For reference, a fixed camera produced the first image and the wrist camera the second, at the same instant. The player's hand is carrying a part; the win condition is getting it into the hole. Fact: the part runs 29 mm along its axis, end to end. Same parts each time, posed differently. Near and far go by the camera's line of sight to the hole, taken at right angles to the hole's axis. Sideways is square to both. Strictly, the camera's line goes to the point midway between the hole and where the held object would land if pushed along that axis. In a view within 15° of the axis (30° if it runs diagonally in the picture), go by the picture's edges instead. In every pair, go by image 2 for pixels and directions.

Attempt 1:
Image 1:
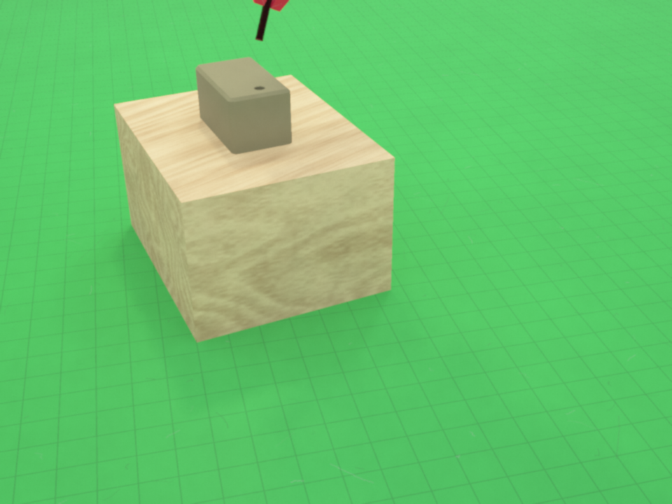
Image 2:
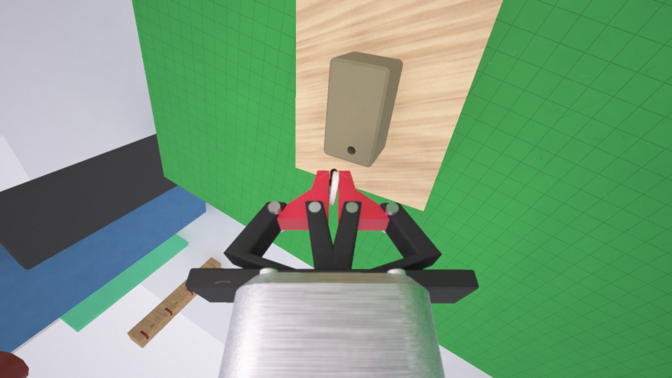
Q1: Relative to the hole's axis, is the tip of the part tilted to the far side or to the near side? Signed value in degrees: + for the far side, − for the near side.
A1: 26
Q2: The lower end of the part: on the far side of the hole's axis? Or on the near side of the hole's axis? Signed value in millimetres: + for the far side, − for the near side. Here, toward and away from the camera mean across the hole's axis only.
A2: 1.4
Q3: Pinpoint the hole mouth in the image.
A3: (351, 150)
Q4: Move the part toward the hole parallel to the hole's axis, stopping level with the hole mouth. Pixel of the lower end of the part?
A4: (351, 153)
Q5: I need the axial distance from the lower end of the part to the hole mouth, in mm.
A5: 23.2

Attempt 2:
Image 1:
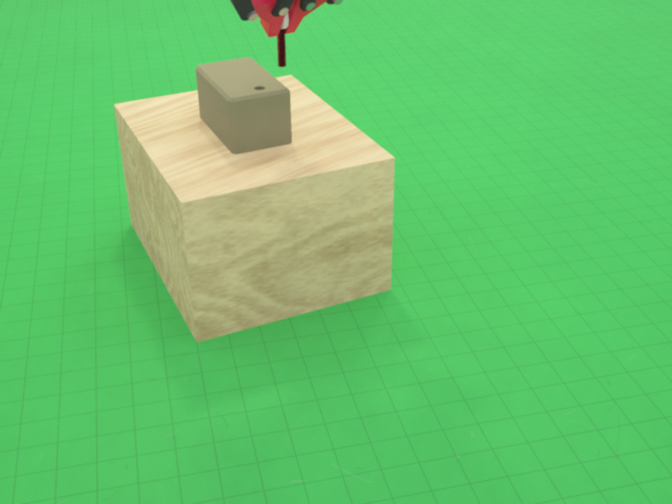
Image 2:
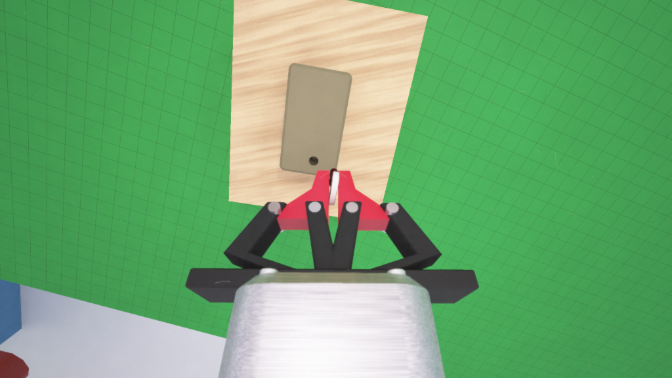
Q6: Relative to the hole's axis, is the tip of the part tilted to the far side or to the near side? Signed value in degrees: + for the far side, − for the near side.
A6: -1
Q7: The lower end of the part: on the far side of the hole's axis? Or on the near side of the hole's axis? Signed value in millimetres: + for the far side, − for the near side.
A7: 1.4
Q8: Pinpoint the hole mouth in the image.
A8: (313, 161)
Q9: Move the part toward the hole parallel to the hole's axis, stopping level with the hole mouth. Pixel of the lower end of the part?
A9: (333, 166)
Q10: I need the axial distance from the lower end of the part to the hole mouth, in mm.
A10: 9.4

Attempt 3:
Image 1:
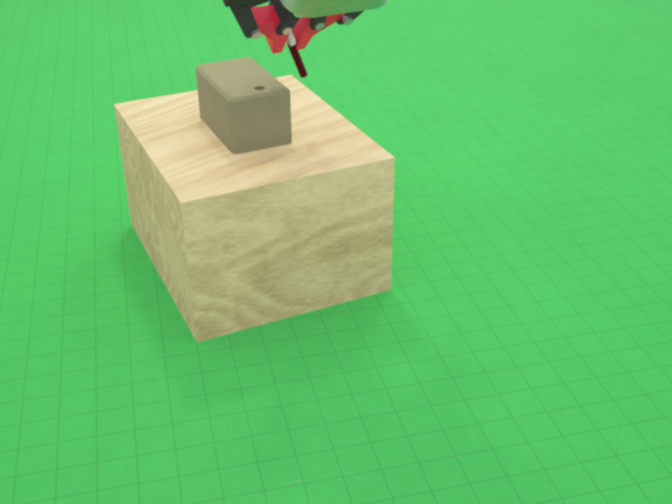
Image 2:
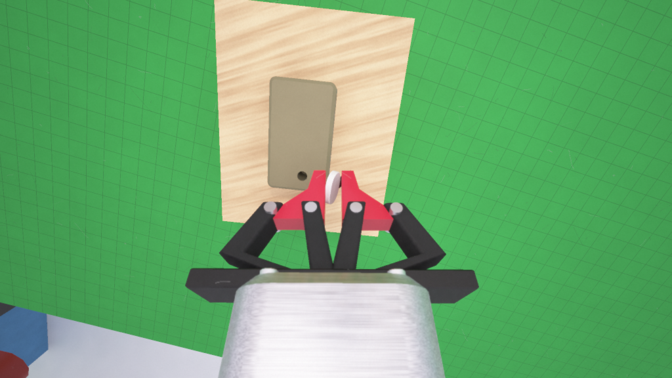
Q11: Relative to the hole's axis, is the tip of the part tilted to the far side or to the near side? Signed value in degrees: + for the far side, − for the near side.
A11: -5
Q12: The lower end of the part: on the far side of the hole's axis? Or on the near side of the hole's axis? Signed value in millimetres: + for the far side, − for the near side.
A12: -6.9
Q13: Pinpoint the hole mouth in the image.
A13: (302, 176)
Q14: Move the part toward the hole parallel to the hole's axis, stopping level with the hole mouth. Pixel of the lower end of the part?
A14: (350, 173)
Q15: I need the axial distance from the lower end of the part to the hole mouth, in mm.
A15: 0.8
